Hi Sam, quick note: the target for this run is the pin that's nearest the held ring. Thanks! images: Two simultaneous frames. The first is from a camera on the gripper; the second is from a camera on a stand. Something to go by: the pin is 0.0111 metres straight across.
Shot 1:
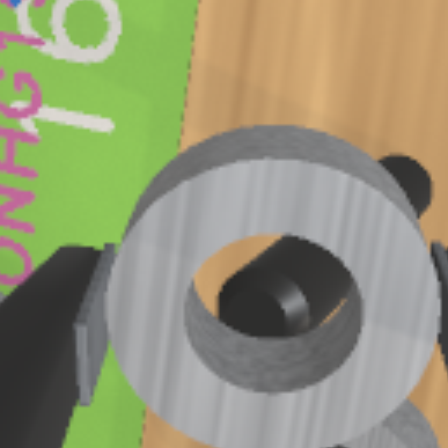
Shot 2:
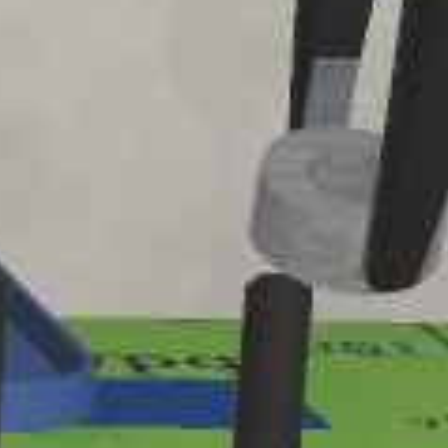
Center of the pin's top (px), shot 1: [256, 319]
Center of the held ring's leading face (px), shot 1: [273, 267]
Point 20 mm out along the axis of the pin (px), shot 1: [179, 386]
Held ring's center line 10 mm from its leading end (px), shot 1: [273, 305]
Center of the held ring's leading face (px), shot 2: [343, 243]
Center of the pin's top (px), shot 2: [280, 277]
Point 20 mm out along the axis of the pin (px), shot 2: [290, 153]
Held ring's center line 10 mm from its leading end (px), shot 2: [353, 189]
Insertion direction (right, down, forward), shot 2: [-0.08, 0.98, 0.19]
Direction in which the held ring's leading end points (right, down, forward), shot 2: [-0.14, 0.85, 0.51]
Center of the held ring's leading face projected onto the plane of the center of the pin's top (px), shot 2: [340, 283]
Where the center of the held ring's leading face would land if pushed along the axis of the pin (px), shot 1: [294, 249]
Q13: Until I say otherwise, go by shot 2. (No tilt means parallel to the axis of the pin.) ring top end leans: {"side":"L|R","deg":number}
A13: {"side":"R","deg":5}
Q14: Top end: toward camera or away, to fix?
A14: away
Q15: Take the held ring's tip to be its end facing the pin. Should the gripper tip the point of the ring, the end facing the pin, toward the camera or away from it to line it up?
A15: Toward the camera
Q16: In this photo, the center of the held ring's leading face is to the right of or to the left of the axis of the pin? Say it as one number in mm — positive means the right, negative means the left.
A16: 10
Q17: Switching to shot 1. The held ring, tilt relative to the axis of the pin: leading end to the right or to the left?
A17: Left
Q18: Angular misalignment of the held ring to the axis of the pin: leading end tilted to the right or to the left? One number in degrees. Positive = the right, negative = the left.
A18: -21
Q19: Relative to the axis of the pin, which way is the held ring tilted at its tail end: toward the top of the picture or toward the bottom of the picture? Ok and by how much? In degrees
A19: Down, 3°
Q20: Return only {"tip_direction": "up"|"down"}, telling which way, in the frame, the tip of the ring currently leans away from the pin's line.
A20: {"tip_direction": "up"}
